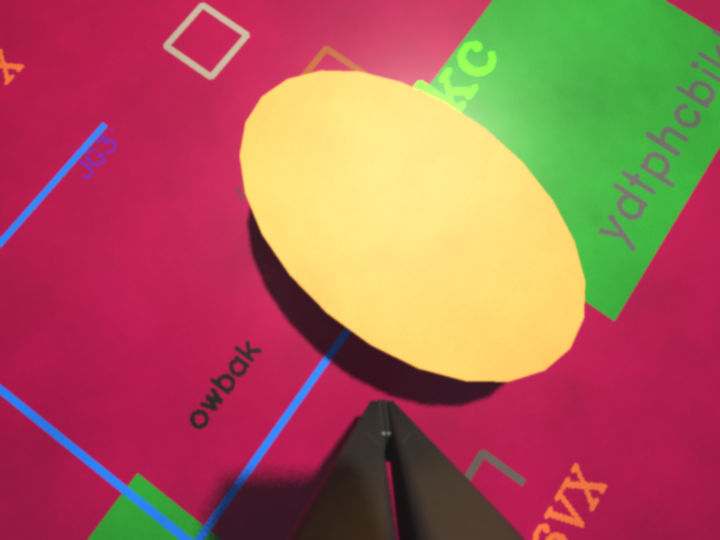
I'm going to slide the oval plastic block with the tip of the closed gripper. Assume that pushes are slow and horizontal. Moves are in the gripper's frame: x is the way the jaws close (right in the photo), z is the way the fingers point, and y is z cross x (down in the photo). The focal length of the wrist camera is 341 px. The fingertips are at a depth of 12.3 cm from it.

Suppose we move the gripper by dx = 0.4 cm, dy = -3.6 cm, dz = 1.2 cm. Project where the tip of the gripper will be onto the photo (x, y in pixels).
(392, 305)

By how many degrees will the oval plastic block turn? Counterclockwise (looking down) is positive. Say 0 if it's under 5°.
0

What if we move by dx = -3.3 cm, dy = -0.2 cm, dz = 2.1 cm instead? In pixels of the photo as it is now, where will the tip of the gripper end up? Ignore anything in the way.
(298, 378)
